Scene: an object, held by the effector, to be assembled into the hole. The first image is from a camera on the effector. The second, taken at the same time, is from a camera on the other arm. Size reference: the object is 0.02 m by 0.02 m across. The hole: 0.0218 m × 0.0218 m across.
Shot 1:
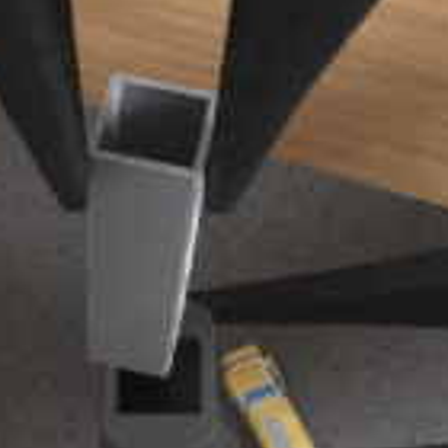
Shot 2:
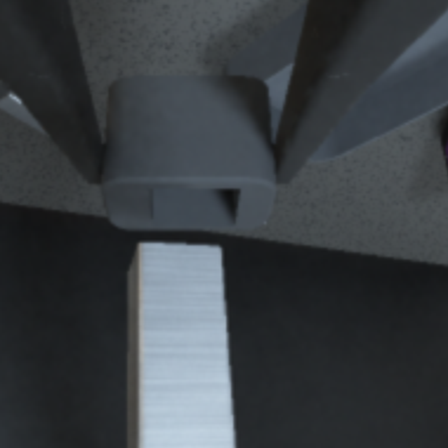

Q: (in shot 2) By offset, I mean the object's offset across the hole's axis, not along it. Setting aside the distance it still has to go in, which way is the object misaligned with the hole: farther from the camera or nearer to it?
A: Farther

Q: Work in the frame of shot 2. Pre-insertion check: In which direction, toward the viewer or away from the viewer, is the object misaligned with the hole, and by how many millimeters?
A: Away from the viewer, 5.9 mm

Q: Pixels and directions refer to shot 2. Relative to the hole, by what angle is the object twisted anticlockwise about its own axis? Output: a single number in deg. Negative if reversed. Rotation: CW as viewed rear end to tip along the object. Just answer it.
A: -12

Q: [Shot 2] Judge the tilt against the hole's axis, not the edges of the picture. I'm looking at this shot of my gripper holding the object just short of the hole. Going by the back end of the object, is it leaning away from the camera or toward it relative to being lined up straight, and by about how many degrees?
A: Toward the camera, 2°

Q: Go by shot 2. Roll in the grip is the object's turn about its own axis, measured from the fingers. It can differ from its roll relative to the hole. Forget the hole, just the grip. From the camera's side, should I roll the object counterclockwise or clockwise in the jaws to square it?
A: counterclockwise

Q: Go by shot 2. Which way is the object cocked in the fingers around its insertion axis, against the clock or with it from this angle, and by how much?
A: With the clock, 12°

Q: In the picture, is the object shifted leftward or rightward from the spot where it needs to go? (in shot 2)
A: It's shifted leftward.

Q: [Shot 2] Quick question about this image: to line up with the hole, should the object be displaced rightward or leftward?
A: It should be displaced rightward.
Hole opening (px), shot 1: (158,374)
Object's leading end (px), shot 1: (136,332)
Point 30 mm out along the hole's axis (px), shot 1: (161,312)
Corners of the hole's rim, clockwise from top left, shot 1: (117,335), (200,336), (202,415), (113,413)
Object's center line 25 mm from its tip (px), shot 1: (140,280)
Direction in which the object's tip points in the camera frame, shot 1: [-0.06, 0.60, 0.80]
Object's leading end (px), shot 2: (173,261)
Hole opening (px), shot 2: (193,208)
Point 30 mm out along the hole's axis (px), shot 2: (194,328)
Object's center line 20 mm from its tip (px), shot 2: (175,341)
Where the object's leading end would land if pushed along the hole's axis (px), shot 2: (173,218)
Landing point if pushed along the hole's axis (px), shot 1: (136,355)

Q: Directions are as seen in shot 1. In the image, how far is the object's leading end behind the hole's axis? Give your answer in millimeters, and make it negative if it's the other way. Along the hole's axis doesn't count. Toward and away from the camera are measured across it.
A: 5.1

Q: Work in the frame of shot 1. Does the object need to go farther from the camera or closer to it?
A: Closer to the camera, by 5.1 mm.
